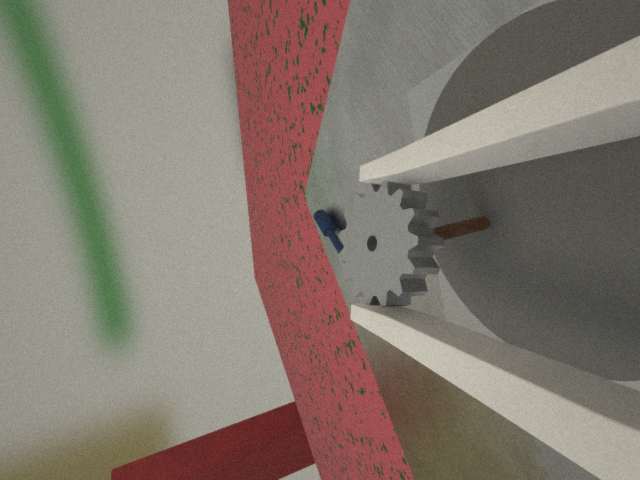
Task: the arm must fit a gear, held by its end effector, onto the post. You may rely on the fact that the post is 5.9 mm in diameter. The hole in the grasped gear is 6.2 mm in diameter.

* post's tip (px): [434, 235]
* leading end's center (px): [395, 244]
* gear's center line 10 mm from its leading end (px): [375, 243]
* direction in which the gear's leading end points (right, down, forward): [0.88, 0.06, 0.47]
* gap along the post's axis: 18.4 mm
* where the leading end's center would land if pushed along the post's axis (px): [434, 235]
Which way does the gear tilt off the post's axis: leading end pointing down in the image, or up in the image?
down
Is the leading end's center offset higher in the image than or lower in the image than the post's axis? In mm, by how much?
0.0 mm
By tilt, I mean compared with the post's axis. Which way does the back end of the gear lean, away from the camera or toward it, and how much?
Toward the camera, 13 degrees.
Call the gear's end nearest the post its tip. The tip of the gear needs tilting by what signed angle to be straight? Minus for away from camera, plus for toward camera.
+13°
